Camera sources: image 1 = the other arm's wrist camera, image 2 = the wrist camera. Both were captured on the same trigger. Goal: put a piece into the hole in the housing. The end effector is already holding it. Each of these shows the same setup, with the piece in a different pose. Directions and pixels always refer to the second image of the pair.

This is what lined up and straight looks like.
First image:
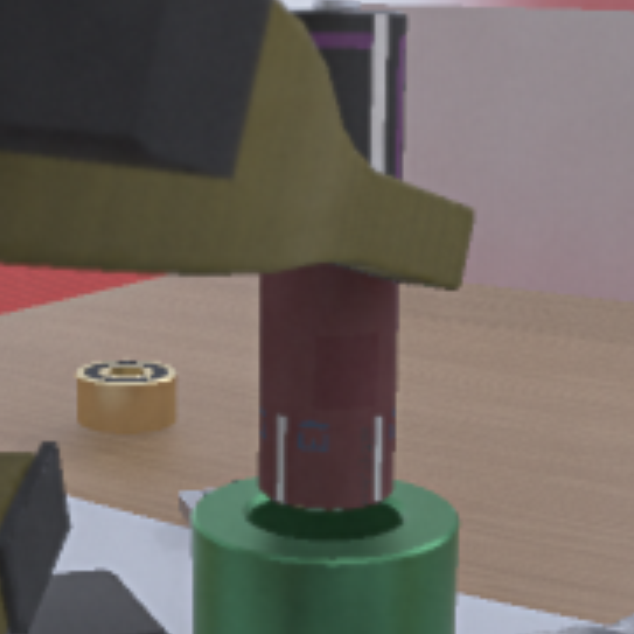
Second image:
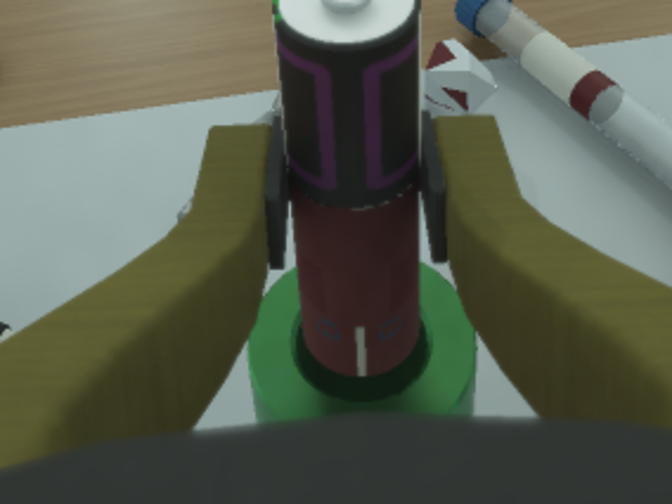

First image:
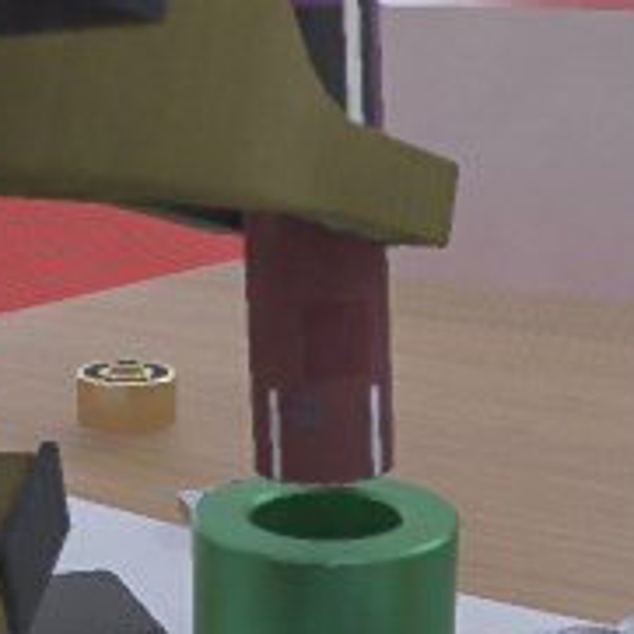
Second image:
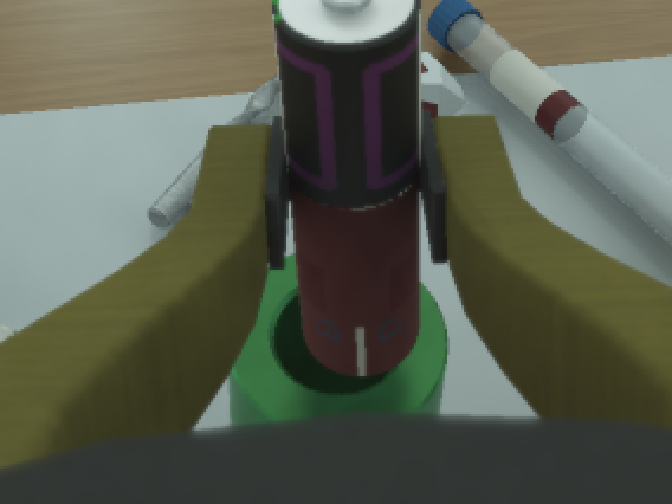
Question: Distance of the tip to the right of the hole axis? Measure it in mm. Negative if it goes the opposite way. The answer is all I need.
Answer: 2.8
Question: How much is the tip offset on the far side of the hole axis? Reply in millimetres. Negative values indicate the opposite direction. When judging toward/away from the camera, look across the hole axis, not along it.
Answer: -3.2
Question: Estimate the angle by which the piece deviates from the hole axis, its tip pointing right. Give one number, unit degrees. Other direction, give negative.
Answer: 4

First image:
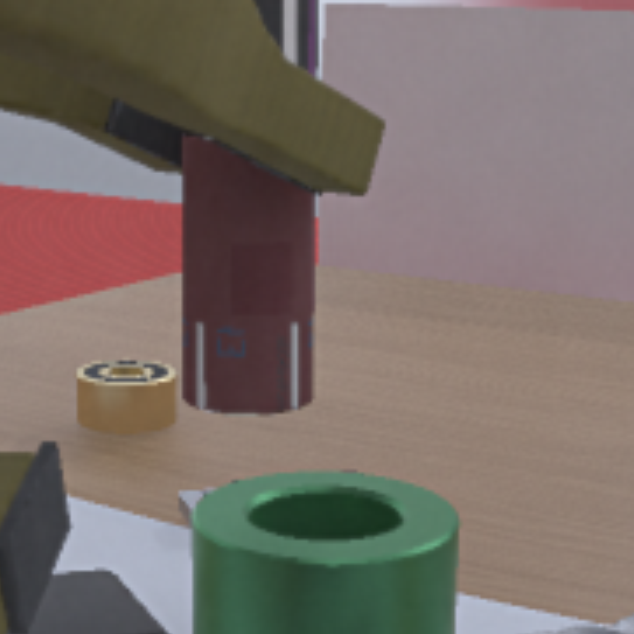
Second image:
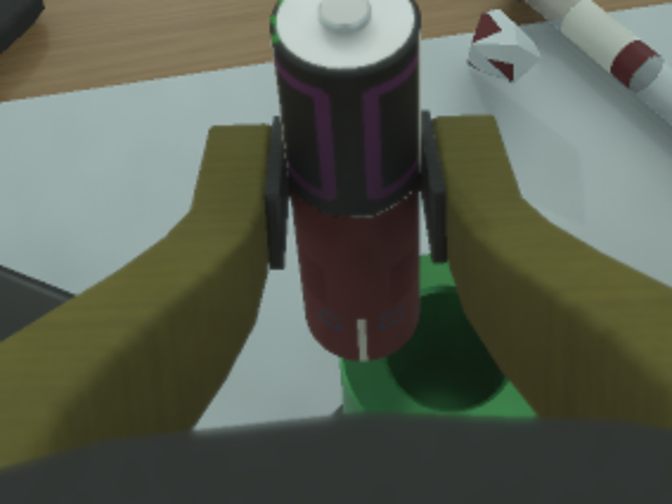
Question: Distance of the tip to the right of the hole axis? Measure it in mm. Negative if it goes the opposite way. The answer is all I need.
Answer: -10.9
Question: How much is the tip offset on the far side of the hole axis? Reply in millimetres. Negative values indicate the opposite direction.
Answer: -1.2
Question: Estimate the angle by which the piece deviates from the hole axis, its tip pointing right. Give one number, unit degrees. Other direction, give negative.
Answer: 1

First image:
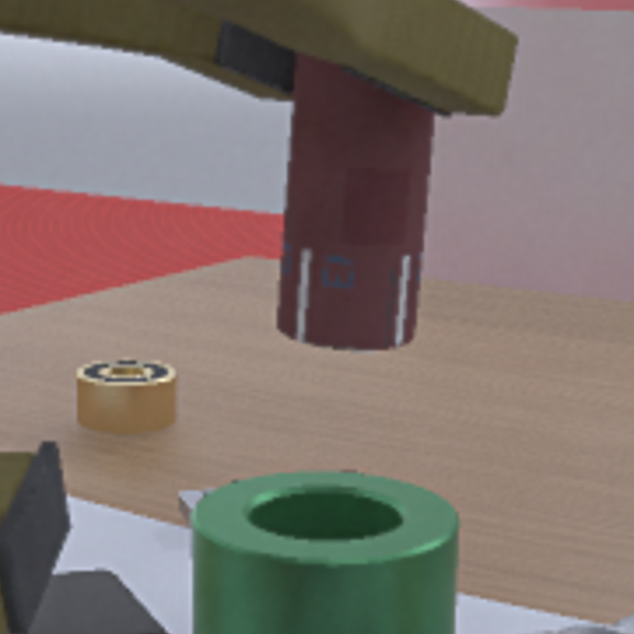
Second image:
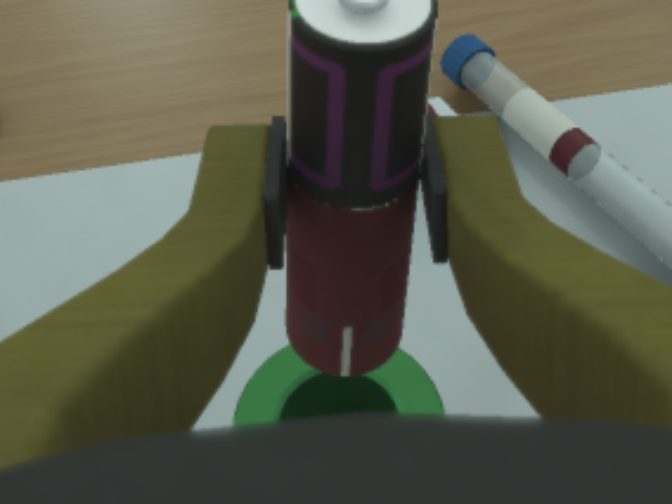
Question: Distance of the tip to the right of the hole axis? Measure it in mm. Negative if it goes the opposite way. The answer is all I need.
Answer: 1.5
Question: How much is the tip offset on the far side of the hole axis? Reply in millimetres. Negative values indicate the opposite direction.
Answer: 0.9
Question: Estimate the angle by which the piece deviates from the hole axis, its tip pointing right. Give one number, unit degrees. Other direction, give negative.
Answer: -4

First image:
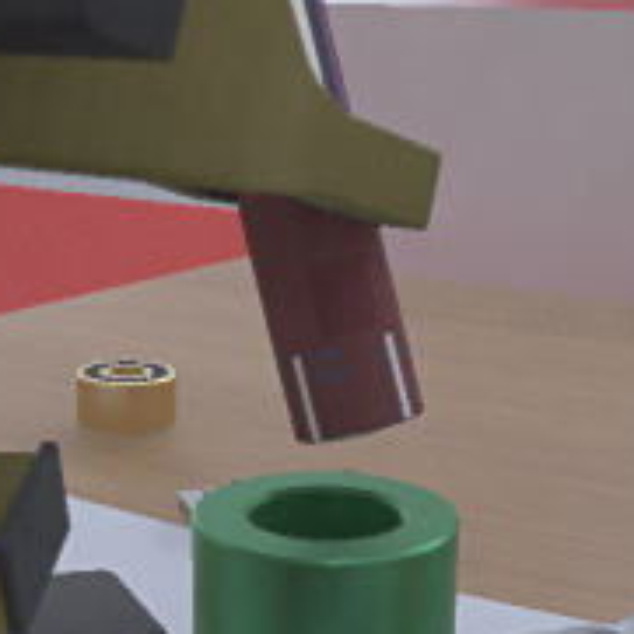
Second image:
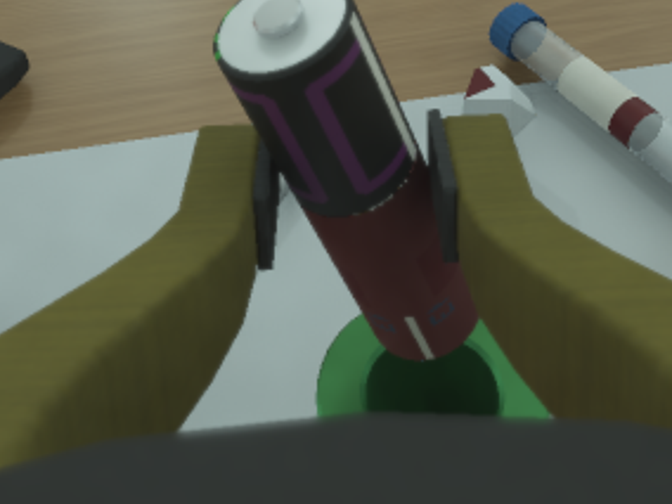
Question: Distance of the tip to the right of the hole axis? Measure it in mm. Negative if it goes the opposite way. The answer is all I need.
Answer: -0.8
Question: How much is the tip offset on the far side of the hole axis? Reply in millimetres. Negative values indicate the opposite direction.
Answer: 5.9
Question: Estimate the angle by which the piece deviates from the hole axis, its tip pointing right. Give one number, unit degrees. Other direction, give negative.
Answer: 16

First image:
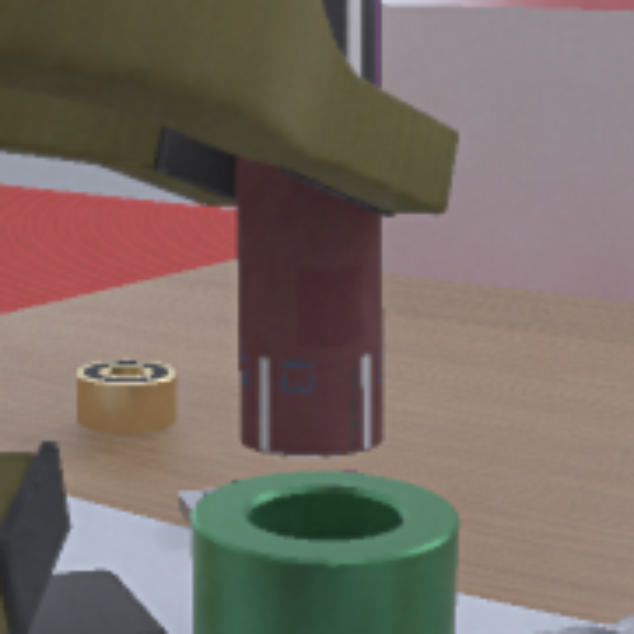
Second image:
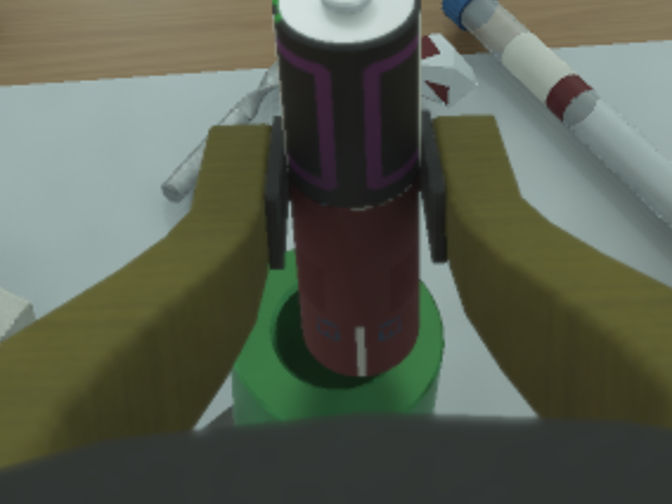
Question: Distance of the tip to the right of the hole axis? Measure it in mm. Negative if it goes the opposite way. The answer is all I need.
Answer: 3.0
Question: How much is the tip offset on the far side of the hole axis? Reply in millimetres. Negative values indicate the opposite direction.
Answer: -5.5
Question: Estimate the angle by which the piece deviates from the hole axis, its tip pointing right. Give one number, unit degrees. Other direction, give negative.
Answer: 4
